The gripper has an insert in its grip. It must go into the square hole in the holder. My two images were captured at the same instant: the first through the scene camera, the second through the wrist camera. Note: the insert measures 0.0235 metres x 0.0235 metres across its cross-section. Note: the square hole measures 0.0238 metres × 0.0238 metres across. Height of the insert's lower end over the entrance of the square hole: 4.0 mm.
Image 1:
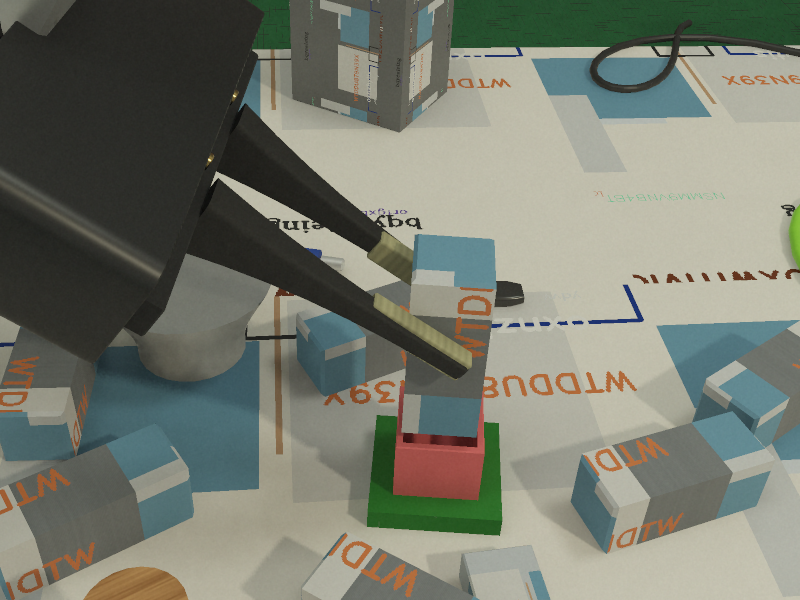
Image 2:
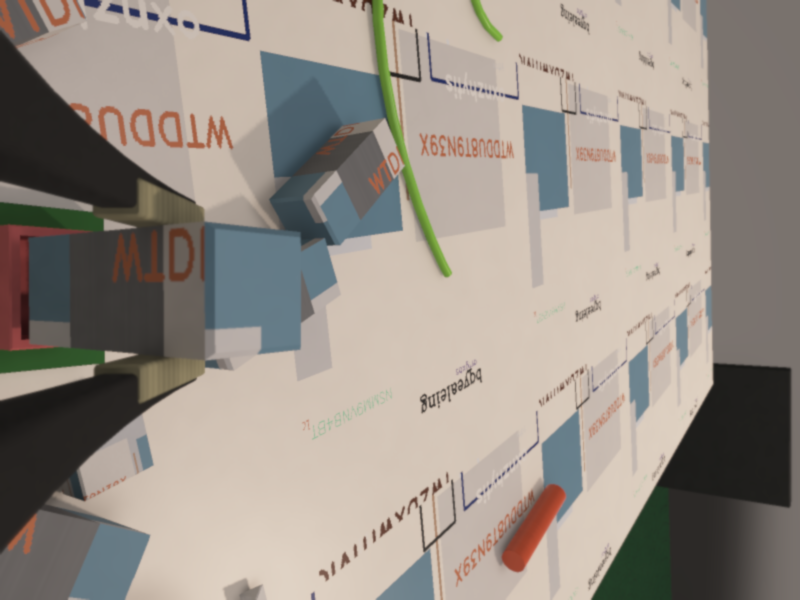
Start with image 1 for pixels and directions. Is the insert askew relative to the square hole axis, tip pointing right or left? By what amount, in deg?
0 degrees
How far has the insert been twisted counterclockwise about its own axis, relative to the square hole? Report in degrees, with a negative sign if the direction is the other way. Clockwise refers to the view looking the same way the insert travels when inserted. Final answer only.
0
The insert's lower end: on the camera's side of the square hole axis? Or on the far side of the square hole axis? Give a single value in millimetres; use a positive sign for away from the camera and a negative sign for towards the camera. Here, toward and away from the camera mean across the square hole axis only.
-0.8
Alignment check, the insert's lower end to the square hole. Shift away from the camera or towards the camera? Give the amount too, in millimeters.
0.8 mm away
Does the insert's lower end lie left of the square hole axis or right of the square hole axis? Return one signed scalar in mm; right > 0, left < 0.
-0.7
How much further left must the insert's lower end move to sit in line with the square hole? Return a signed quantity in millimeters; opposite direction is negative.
-0.7
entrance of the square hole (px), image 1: (440, 418)
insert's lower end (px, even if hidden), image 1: (439, 410)
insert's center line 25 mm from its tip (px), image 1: (445, 353)
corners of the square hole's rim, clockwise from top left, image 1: (406, 390), (476, 394), (477, 447), (402, 442)
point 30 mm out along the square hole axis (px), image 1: (447, 349)
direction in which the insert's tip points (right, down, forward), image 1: [-0.05, 0.78, 0.63]
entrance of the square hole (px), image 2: (72, 287)
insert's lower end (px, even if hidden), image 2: (78, 290)
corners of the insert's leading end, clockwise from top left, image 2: (31, 243), (119, 248), (119, 332), (32, 338)
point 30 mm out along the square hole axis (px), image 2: (146, 287)
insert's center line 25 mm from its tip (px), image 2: (141, 290)
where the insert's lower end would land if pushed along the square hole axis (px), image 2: (69, 290)
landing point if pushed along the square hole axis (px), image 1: (438, 419)
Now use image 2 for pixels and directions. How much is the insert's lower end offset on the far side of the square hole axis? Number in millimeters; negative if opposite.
-0.7
